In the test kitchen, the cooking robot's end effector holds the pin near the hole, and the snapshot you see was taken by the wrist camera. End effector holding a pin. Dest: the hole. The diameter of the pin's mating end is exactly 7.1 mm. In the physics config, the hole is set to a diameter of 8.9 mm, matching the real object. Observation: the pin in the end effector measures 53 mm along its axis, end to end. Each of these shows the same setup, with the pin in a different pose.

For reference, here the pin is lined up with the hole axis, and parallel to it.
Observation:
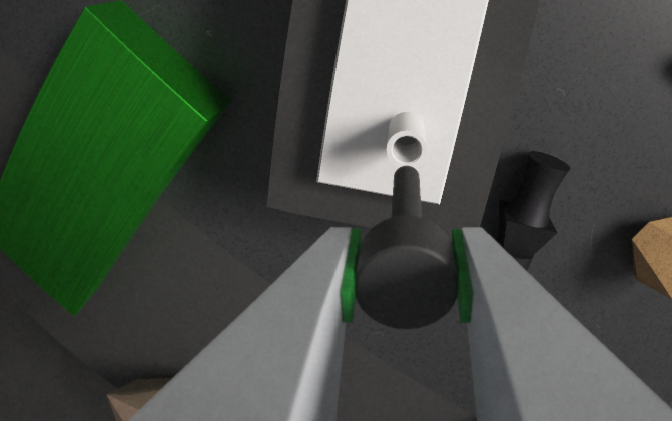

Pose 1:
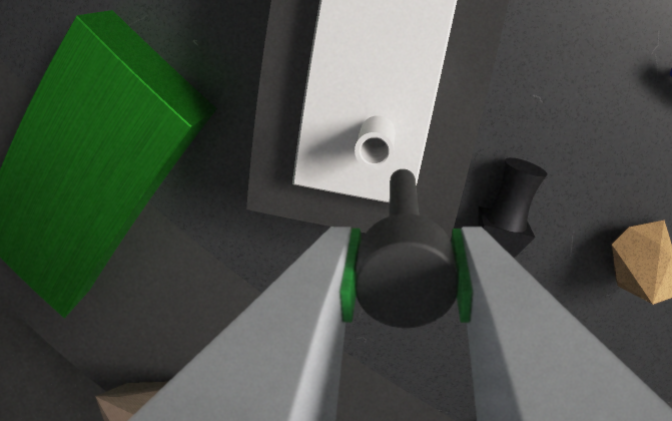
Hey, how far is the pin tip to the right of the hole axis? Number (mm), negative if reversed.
+9.4

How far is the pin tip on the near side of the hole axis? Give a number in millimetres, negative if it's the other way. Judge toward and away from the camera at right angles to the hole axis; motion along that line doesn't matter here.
+1.5

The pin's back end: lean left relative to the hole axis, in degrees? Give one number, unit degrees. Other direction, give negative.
-1

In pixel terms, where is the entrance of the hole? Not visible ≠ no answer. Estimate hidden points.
(374, 151)

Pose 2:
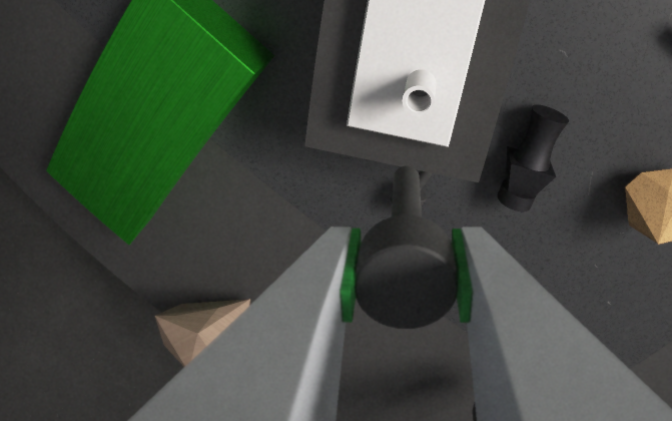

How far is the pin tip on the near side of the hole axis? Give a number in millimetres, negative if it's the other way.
+1.6

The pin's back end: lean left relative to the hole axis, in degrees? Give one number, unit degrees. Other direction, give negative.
-3

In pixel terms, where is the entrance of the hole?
(418, 101)

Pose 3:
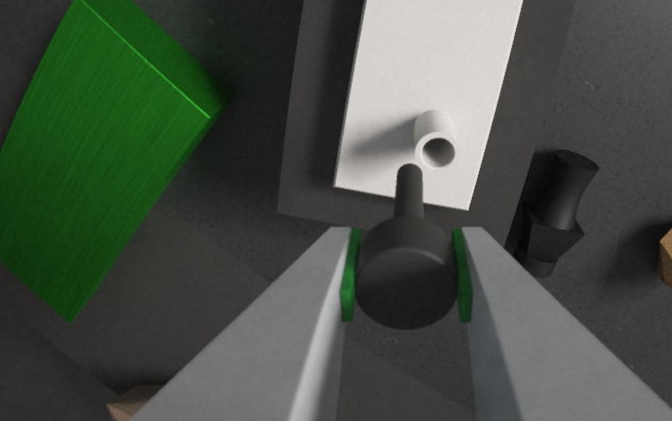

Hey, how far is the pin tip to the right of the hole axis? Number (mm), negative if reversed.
-8.1

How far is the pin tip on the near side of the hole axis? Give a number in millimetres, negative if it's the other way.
-3.7

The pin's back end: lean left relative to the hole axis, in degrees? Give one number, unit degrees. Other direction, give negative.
+1

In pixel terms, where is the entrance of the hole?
(437, 153)

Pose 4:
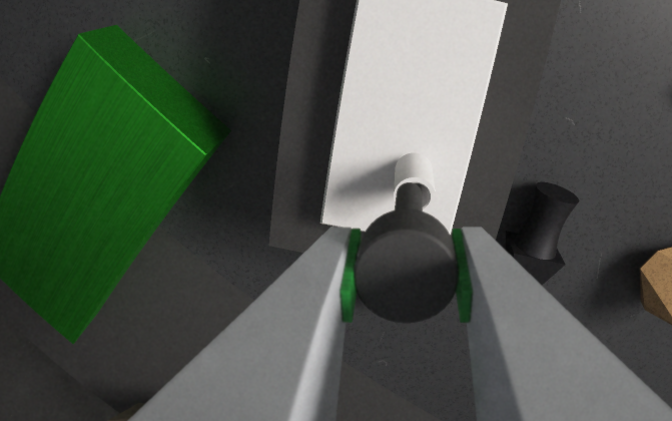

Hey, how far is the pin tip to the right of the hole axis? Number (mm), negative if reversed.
-1.6

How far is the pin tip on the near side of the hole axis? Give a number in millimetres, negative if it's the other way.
+5.8

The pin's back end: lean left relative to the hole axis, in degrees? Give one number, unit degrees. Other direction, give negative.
+1

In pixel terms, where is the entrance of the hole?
(414, 196)

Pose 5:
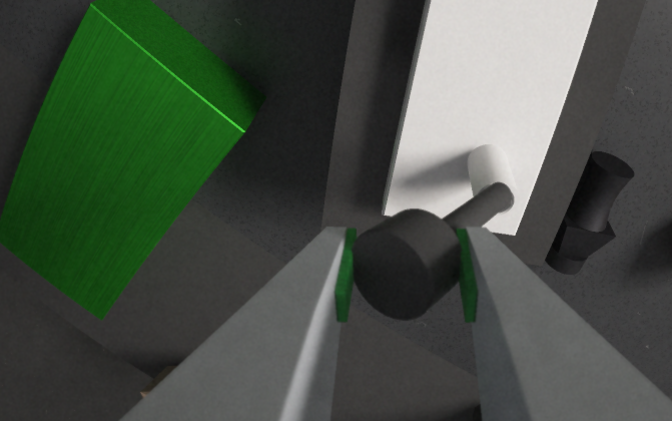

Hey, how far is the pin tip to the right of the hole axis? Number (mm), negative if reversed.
+1.2

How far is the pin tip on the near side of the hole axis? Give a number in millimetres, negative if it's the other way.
+3.9

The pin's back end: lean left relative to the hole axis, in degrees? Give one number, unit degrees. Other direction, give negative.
+27

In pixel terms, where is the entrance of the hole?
(497, 201)

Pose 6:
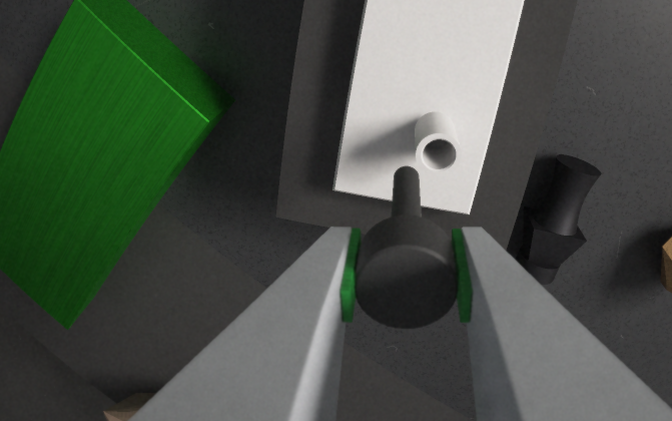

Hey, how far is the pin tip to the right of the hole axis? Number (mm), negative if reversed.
-9.3

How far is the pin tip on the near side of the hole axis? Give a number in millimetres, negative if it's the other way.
-4.7

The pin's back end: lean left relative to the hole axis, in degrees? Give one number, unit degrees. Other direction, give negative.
0

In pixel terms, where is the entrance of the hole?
(438, 155)

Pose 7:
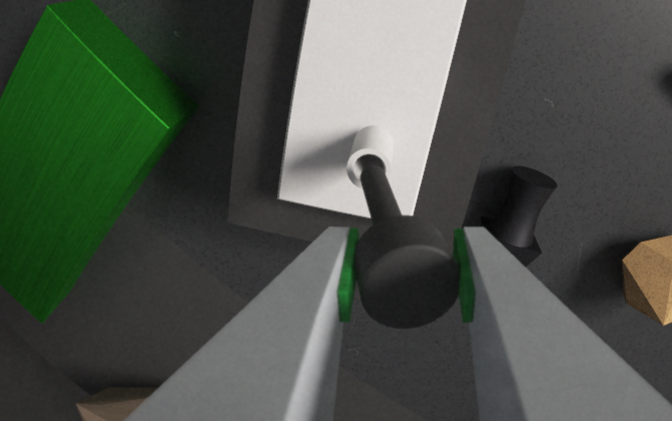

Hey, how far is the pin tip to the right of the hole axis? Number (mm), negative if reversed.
+1.5

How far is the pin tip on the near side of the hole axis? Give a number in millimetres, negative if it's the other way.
+0.3

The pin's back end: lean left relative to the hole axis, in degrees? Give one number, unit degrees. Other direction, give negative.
-11

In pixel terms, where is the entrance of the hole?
(368, 169)
